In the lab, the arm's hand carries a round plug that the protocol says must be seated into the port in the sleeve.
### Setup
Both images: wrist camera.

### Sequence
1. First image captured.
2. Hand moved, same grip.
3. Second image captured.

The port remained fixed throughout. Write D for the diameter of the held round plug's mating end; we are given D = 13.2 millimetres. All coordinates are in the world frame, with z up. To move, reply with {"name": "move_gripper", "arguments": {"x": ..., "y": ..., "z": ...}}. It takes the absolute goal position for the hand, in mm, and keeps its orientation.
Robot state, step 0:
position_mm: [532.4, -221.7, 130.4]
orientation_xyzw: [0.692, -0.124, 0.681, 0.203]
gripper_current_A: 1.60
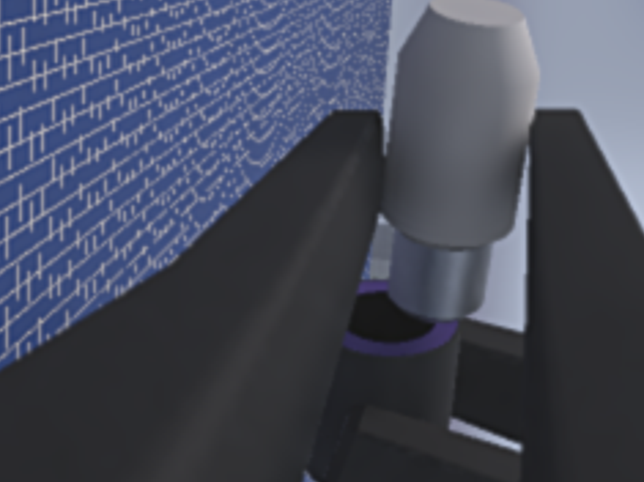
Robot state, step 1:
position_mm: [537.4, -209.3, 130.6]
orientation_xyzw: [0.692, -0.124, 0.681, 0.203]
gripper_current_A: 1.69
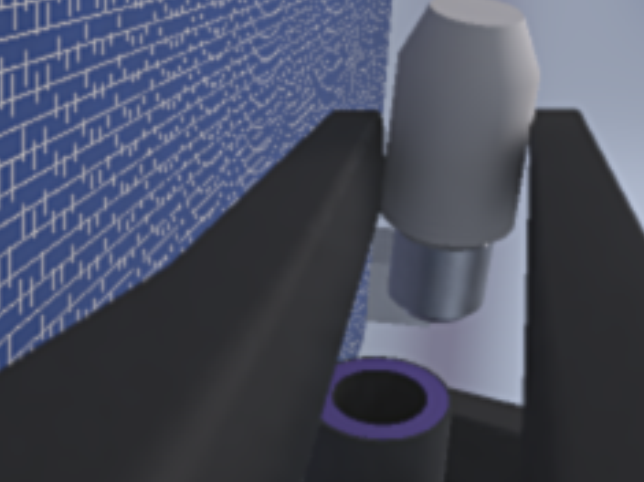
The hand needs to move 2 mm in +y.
{"name": "move_gripper", "arguments": {"x": 537.4, "y": -207.3, "z": 130.6}}
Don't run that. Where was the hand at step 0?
[532.4, -221.7, 130.4]
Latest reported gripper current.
1.69 A
